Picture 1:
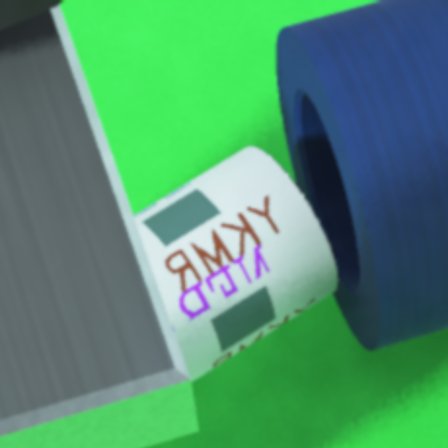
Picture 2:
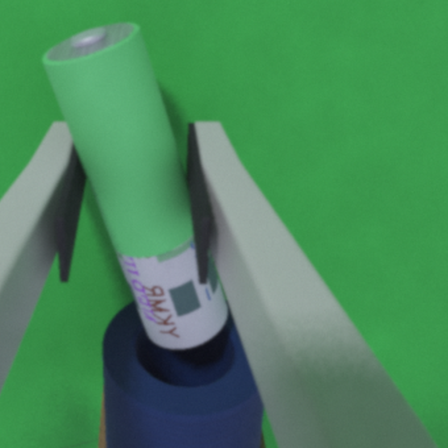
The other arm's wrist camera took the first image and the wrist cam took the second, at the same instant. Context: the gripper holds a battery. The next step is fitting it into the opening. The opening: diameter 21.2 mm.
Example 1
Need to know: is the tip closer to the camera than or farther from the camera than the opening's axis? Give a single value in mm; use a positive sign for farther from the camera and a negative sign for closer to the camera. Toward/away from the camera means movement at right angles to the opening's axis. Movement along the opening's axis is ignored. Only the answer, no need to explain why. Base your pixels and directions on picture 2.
4.1
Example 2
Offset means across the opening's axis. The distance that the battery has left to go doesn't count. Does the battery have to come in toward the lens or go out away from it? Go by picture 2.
in
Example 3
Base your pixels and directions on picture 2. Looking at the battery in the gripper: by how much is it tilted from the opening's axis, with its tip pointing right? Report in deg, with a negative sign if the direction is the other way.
17
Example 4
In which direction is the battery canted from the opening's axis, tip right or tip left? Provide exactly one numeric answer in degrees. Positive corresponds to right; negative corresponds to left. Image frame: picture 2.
17
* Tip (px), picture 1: (292,219)
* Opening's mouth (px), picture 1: (326,192)
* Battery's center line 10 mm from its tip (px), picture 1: (217,265)
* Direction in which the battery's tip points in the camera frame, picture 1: [0.81, -0.55, 0.20]
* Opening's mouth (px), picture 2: (184,345)
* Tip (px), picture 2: (186,317)
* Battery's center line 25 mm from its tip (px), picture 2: (153,224)
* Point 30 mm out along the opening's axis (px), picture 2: (188,228)
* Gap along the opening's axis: 3.8 mm
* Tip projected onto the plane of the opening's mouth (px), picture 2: (186,331)
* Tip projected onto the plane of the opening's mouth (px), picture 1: (324,210)
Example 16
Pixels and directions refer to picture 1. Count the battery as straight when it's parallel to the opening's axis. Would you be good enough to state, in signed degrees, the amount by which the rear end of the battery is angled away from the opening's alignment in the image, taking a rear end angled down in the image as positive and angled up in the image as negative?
+15°
